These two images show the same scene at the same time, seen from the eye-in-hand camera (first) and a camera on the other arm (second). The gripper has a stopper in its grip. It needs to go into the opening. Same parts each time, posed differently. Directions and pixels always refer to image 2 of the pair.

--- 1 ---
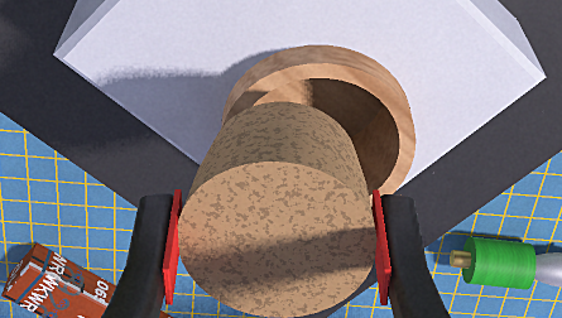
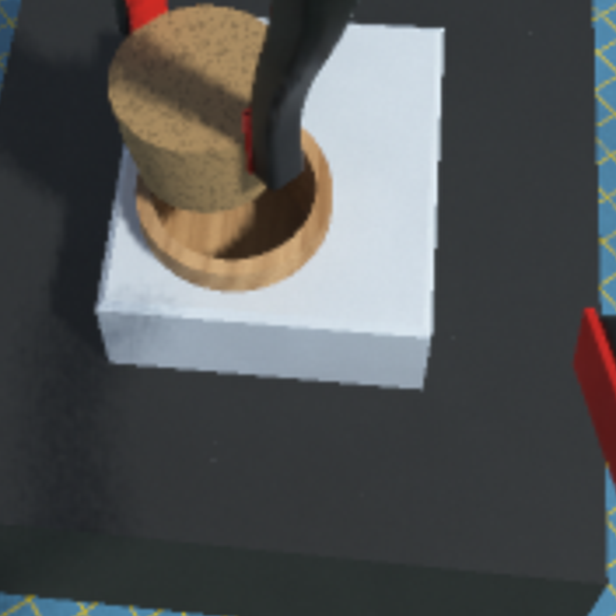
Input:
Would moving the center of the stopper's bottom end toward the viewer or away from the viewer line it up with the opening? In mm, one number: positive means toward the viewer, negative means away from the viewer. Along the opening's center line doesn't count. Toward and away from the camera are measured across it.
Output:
5.4
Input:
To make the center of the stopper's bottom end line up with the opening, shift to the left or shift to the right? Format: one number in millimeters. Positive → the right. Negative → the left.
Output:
4.1

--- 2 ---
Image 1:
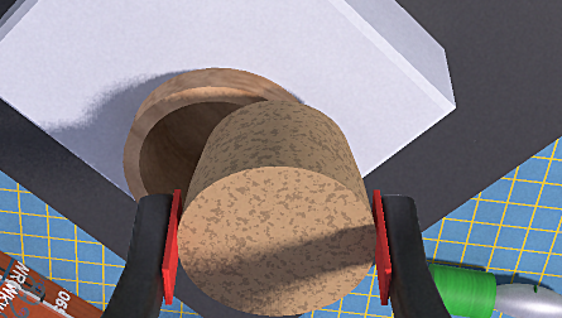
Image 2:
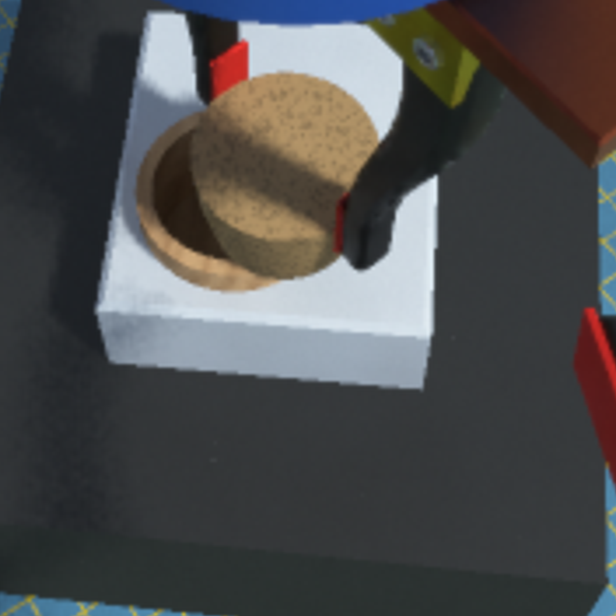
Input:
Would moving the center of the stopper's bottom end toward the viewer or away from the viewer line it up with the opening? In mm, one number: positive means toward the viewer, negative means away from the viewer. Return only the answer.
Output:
-6.8
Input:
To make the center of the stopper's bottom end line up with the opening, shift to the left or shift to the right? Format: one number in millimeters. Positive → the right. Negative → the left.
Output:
-9.6
